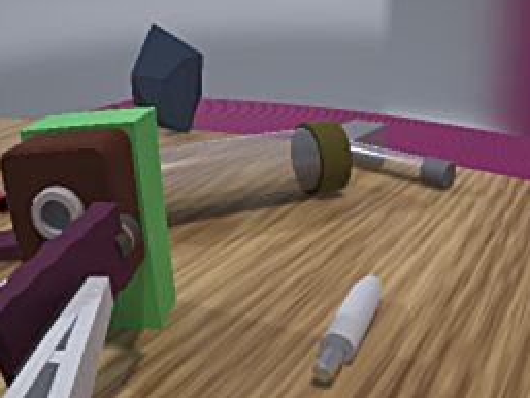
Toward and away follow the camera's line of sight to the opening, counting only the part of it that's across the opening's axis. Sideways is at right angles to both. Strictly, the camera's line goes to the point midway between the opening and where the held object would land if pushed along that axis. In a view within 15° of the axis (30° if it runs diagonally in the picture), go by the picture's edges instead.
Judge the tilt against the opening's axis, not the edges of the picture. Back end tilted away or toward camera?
away
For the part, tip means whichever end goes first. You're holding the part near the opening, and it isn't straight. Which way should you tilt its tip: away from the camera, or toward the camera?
away
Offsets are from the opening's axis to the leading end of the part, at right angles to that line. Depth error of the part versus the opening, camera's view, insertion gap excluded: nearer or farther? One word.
nearer
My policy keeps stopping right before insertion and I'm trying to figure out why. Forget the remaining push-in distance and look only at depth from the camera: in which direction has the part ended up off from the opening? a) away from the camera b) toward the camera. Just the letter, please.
b
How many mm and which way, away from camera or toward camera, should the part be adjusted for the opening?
12.2 mm away from the camera.
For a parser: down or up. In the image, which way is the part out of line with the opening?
down
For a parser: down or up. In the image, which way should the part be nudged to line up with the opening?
up
